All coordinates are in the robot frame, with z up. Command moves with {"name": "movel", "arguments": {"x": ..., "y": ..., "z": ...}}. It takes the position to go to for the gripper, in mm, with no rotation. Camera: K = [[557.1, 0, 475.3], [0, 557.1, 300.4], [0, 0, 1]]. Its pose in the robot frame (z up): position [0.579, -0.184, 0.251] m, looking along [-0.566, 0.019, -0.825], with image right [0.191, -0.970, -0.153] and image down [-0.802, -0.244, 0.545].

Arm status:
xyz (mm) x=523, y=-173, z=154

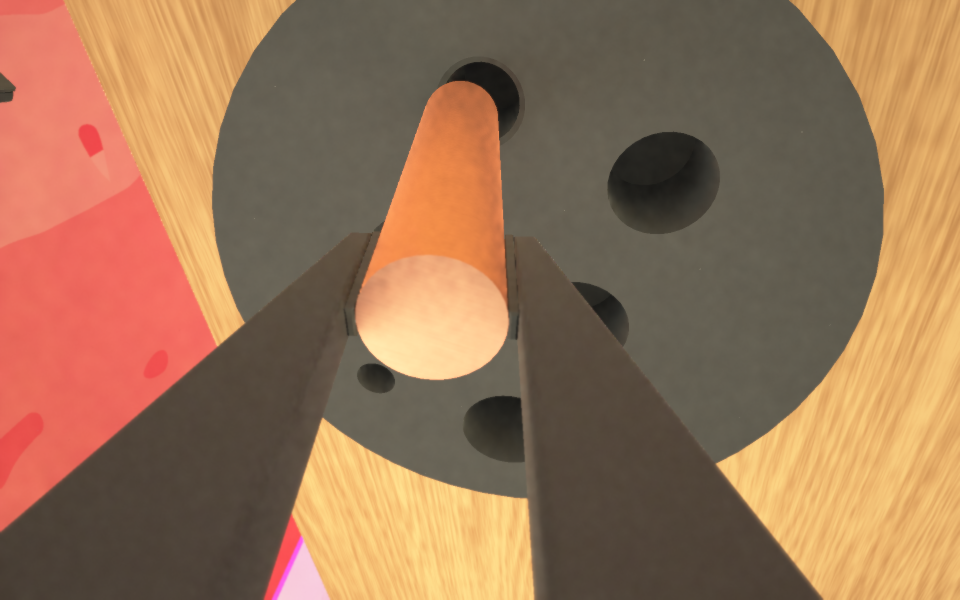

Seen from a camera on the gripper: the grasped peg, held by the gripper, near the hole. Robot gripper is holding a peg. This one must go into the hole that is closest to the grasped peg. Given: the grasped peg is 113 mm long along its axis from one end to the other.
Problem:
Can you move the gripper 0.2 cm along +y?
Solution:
{"name": "movel", "arguments": {"x": 523, "y": -171, "z": 154}}
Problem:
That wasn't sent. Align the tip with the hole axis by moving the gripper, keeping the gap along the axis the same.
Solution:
{"name": "movel", "arguments": {"x": 526, "y": -177, "z": 154}}
